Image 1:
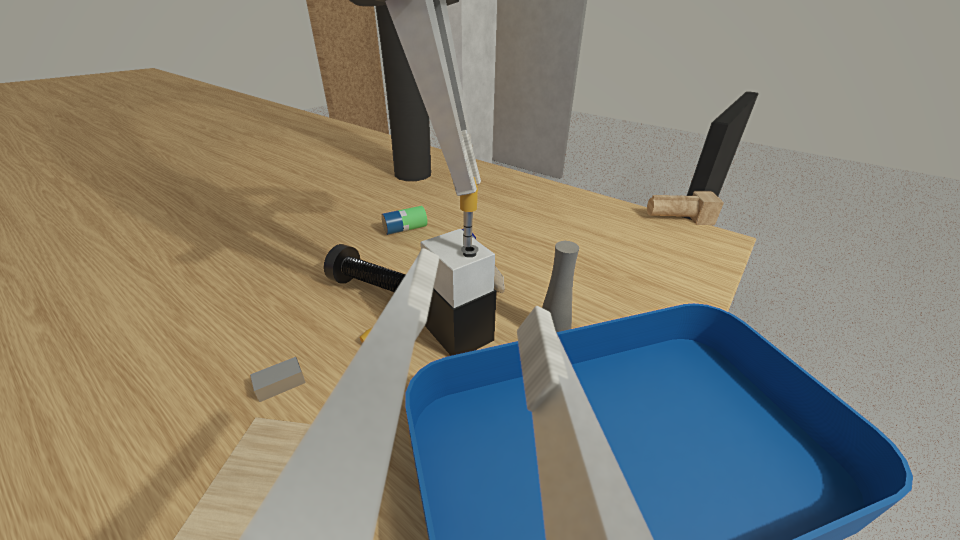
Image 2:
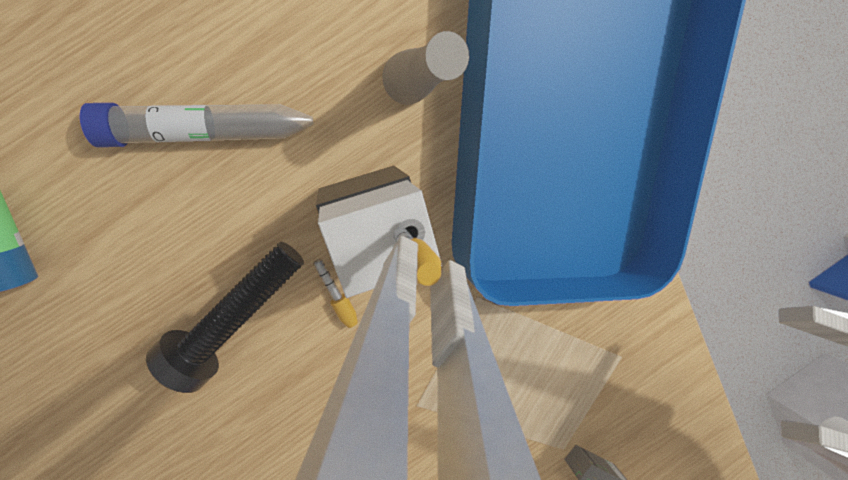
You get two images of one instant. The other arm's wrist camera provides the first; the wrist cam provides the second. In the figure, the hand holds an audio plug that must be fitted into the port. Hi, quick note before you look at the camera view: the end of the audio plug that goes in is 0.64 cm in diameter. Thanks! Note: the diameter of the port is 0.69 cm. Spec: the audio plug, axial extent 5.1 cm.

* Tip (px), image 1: (467, 245)
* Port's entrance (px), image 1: (469, 249)
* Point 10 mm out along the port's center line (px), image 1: (469, 237)
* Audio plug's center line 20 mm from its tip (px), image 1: (468, 221)
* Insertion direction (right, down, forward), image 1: [-0.01, 0.82, 0.58]
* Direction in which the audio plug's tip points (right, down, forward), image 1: [-0.04, 0.82, 0.57]
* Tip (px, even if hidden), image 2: (400, 234)
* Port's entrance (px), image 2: (410, 233)
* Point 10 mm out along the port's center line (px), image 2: (415, 239)
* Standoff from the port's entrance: 0 mm
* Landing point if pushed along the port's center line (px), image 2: (400, 234)
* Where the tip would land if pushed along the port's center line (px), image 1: (467, 246)

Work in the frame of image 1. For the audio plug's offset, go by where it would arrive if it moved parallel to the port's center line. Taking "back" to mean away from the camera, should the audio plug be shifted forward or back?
forward

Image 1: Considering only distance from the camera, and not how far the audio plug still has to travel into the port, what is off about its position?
It is too far from the camera
